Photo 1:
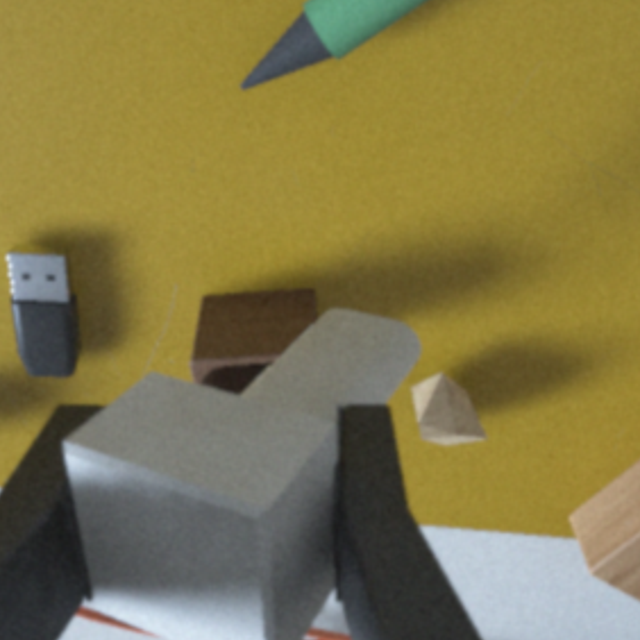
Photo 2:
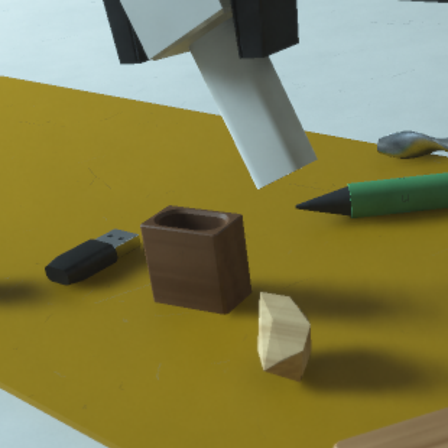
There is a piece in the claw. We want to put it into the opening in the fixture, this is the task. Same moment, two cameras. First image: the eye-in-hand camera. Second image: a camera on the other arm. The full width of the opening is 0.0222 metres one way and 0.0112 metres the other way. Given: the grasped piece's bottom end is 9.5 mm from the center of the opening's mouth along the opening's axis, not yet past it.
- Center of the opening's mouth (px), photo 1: [257, 386]
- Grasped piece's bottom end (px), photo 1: [369, 338]
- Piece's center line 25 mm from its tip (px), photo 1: [310, 405]
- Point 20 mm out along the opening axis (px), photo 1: [253, 451]
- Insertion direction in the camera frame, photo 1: [-0.08, -0.55, 0.83]
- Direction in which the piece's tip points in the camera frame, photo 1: [0.40, -0.42, 0.81]
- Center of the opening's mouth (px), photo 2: [190, 219]
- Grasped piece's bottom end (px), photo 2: [287, 174]
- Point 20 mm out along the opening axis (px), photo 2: [180, 154]
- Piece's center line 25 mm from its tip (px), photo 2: [249, 95]
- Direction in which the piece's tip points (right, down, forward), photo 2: [0.44, 0.88, 0.16]
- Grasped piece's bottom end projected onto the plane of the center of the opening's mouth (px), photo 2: [290, 204]
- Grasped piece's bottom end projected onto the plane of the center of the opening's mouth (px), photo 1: [365, 311]

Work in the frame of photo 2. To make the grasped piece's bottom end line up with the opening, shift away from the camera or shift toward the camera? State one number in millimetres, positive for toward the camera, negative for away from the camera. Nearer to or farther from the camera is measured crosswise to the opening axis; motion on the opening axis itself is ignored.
1.7

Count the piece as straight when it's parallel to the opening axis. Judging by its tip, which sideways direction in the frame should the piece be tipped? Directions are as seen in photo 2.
Left

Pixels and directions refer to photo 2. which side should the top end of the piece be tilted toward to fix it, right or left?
right

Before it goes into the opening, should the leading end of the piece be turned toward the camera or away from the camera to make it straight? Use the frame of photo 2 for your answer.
away

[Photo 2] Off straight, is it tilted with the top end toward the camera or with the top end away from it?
Top away

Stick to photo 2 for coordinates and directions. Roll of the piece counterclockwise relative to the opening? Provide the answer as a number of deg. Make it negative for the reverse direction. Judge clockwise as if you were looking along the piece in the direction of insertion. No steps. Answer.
-2

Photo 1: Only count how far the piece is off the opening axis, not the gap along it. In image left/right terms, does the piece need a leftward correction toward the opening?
Yes

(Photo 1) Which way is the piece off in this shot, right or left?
It's off to the right.
